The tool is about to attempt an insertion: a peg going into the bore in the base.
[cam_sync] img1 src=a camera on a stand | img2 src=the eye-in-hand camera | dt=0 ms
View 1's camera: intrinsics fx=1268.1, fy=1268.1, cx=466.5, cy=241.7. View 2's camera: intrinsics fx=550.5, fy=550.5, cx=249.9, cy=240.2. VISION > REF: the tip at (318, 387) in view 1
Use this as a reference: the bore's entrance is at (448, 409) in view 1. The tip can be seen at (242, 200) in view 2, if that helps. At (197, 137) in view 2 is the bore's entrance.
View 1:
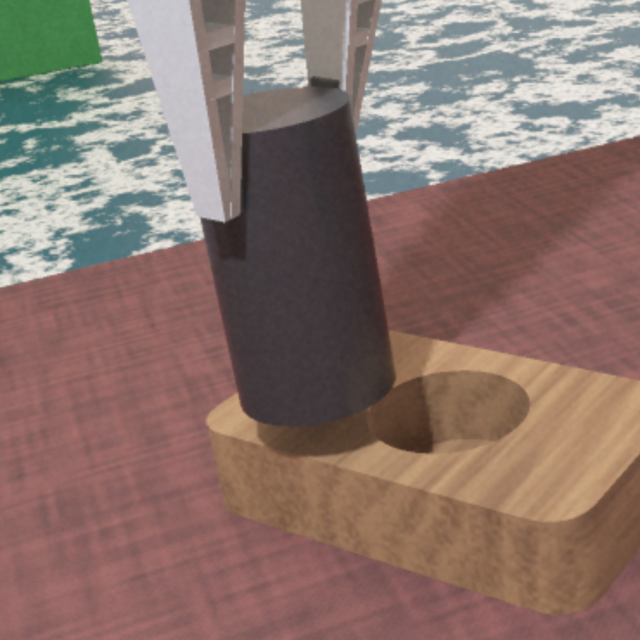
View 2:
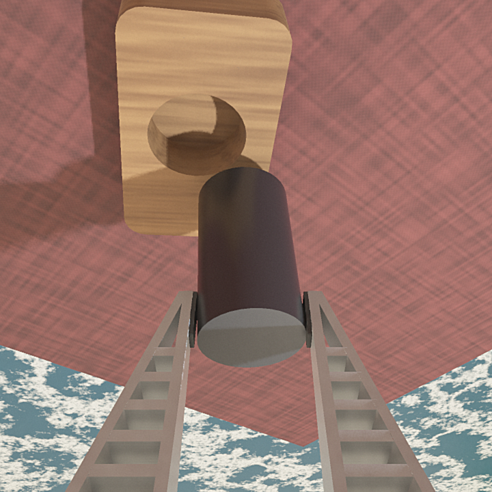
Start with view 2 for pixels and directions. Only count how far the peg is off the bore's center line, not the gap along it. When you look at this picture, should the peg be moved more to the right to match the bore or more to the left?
left
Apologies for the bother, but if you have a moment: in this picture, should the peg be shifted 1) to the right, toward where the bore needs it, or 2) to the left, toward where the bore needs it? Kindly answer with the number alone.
2
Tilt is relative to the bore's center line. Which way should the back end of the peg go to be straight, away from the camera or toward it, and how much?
Toward the camera, 2 degrees.
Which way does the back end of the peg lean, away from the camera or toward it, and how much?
Away from the camera, 2 degrees.
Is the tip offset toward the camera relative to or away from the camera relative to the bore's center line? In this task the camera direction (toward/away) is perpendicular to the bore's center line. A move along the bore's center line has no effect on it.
Away
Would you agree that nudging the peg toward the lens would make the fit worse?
No
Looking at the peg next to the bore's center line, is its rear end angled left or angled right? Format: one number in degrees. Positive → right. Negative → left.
-1
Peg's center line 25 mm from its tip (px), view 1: (295, 267)
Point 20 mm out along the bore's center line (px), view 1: (437, 318)
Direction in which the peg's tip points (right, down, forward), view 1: [0.13, 0.93, 0.35]
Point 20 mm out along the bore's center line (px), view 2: (197, 175)
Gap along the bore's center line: 9.8 mm
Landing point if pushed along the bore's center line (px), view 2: (240, 182)
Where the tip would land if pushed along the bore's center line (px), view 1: (325, 431)
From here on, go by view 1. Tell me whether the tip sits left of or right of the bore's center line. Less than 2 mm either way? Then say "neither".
Left
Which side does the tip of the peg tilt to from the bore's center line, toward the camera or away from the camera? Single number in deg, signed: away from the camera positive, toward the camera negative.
-2
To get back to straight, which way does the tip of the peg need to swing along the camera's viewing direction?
Away from the camera
